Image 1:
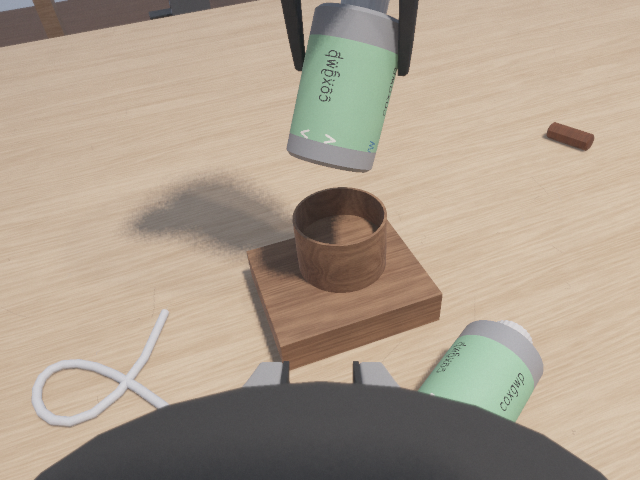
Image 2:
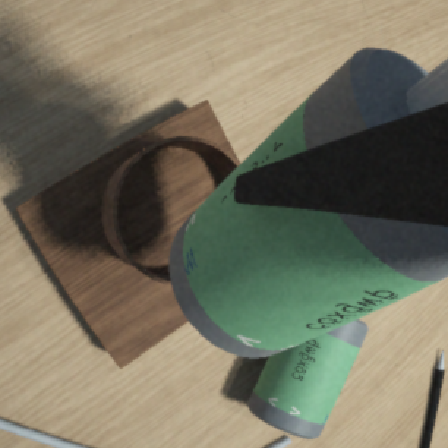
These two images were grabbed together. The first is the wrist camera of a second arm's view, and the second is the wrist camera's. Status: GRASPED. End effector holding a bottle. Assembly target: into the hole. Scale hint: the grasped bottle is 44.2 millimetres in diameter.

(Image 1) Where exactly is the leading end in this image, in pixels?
(328, 162)
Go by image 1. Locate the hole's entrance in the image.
(339, 214)
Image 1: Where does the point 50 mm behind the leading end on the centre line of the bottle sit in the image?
(351, 59)
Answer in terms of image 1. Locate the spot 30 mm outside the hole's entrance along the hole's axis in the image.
(336, 172)
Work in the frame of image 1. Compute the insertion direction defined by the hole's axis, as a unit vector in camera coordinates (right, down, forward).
[0.07, 0.75, 0.66]
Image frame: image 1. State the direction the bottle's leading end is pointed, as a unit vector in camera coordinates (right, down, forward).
[-0.22, 0.94, 0.26]
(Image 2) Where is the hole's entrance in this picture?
(187, 211)
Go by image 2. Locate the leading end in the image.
(240, 281)
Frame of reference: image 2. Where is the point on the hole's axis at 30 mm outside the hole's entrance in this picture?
(216, 212)
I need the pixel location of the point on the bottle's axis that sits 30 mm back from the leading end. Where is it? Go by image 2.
(308, 233)
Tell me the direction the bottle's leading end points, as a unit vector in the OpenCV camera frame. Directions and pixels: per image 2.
[-0.60, 0.45, 0.66]
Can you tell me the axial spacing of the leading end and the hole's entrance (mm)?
48.1 mm
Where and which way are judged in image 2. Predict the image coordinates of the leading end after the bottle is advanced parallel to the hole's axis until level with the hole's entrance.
(188, 262)
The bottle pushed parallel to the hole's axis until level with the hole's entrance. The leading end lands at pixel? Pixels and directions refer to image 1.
(333, 234)
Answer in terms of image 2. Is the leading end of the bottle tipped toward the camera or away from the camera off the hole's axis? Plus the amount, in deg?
Toward, 6.1°
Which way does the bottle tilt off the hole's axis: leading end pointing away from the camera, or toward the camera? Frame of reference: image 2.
Toward
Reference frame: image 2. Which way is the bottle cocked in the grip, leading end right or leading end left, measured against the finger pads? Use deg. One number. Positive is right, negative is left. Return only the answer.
-8.9
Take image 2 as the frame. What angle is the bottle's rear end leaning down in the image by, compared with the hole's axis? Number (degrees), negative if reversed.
-30.2
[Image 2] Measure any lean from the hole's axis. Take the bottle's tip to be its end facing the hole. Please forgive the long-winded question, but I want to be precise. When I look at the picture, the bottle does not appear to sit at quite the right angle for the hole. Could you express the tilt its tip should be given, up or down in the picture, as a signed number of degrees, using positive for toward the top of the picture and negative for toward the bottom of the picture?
+30.2°
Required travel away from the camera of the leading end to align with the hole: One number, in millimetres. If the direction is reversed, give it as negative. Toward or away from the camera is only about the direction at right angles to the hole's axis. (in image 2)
-3.9
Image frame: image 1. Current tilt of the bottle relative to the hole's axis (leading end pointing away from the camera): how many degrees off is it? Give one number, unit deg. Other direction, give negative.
-26.0
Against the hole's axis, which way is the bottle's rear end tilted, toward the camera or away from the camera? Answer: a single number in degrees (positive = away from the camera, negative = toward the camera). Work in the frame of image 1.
26.0
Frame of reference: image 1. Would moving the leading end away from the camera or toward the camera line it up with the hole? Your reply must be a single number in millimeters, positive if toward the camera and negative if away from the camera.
-18.2
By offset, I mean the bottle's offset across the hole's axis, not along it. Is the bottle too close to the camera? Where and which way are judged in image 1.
Yes.
